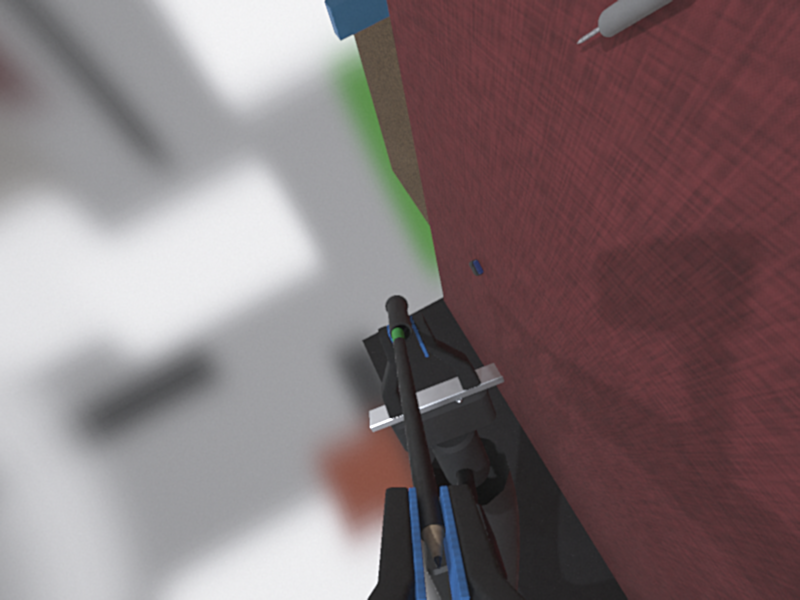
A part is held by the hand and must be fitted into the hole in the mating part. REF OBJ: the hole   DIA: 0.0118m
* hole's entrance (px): (401, 332)
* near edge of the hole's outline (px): (399, 324)
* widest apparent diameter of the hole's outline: 19 px
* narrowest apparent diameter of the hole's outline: 17 px
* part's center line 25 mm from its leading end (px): (400, 350)
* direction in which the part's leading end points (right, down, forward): [-0.08, -0.32, 0.95]
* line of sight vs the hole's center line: 25.4 degrees
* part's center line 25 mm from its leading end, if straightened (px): (400, 351)
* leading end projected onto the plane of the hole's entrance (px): (397, 331)
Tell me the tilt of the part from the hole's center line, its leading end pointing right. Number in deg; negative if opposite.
-0.8
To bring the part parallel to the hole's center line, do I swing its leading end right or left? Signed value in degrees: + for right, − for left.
0.8
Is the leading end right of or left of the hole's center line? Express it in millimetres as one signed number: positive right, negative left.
-2.3
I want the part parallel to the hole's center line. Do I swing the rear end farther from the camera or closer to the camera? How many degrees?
1.2 degrees farther
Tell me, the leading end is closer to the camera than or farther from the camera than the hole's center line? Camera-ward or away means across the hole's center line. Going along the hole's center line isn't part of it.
closer
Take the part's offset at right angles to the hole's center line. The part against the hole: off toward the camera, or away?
toward the camera
